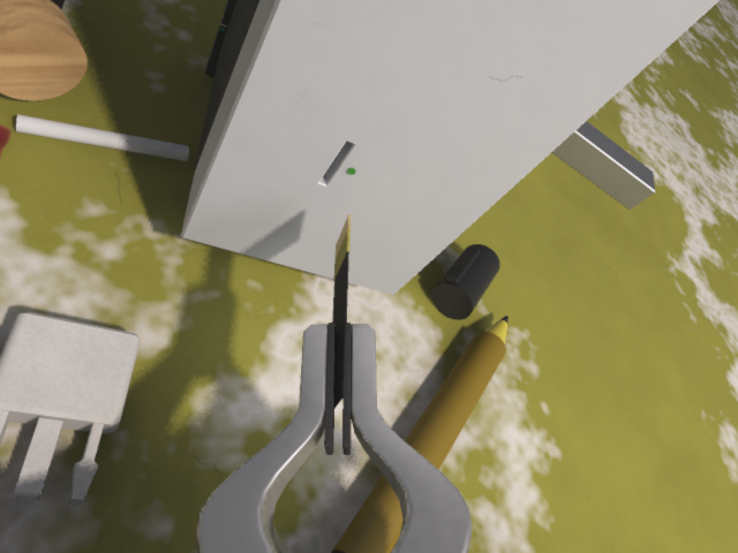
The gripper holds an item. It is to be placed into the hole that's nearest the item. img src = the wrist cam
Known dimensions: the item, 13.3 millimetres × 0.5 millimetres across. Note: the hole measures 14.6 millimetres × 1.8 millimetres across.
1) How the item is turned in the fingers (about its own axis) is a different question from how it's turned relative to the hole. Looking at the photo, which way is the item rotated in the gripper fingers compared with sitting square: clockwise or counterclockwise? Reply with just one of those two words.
clockwise
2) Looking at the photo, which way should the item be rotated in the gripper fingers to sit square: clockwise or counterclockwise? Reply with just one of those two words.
counterclockwise
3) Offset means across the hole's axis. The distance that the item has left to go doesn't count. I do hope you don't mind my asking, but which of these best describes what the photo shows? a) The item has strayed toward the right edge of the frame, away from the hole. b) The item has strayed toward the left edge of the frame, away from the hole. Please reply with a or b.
a
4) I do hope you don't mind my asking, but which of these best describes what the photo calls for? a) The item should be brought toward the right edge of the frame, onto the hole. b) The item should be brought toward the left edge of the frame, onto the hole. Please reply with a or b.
b
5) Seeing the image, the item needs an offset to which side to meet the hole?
The left
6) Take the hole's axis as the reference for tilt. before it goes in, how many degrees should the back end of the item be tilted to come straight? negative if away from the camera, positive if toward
+2°
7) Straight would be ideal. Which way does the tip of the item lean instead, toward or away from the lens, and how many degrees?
Toward the lens, 2°
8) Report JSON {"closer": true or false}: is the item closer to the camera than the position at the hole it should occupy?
{"closer": false}
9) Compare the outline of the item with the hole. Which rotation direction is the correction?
Clockwise
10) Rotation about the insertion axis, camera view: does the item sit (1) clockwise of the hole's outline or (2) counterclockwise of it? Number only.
2
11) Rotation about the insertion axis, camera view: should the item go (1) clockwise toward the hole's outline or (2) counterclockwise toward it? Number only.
1
